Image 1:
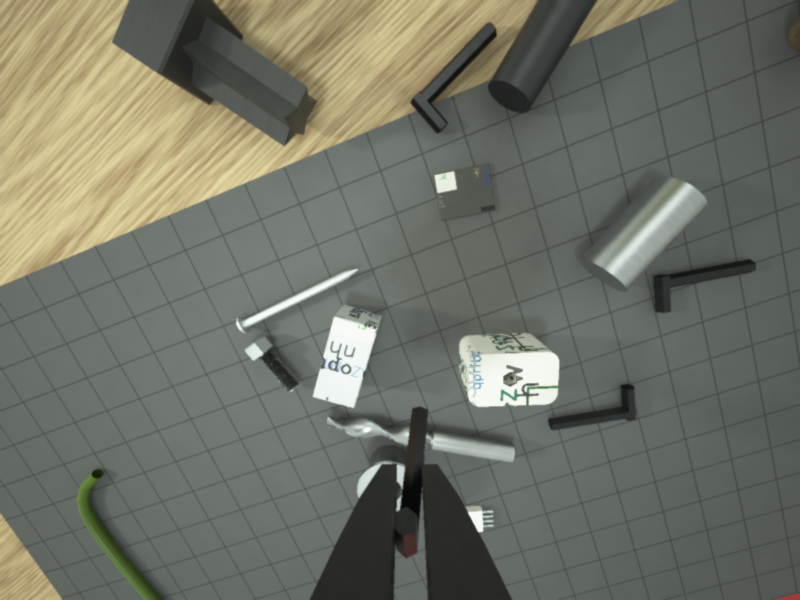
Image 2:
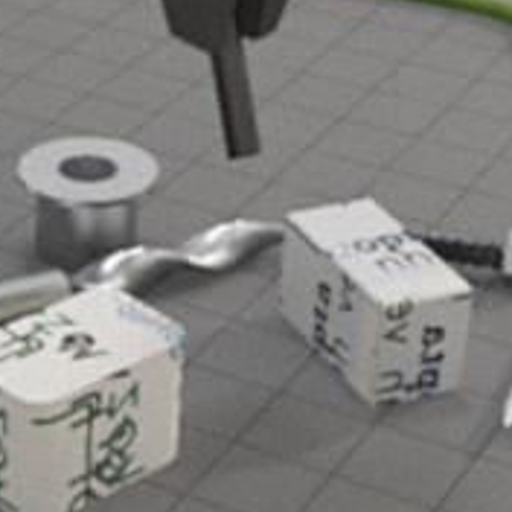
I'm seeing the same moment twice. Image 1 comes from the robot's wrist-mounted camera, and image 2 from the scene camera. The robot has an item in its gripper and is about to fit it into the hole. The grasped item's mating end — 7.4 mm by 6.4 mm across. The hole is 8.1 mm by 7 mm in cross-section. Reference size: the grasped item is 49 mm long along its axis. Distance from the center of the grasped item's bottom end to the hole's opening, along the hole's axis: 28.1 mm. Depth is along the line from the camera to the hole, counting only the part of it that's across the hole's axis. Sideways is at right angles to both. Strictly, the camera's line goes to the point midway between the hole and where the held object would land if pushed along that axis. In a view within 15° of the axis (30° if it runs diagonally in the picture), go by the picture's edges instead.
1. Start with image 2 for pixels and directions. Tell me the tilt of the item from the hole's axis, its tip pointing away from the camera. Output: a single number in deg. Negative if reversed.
-25

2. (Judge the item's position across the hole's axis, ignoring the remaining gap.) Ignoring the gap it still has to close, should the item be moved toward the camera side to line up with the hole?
Yes

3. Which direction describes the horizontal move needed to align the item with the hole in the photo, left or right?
Left

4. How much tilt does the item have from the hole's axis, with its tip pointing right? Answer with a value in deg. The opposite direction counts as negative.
+13

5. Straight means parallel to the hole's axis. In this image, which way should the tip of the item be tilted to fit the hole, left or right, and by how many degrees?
Left, 13 degrees

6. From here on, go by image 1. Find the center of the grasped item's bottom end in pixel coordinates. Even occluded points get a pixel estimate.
[420, 410]

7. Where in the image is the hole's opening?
[510, 379]

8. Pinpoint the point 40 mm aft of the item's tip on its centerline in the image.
[409, 520]

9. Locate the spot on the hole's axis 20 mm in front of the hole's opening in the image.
[524, 399]

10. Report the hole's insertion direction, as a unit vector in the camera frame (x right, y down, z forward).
[0.02, -0.21, 0.98]

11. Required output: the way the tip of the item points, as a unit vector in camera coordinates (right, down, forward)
[0.13, -0.63, 0.77]

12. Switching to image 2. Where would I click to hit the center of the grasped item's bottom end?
[244, 157]

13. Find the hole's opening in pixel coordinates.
[78, 340]

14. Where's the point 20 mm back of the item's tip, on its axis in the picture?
[228, 62]

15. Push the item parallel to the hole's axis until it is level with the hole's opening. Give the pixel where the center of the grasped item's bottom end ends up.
[236, 273]

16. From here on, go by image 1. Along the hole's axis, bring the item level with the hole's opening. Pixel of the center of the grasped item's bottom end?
[418, 380]
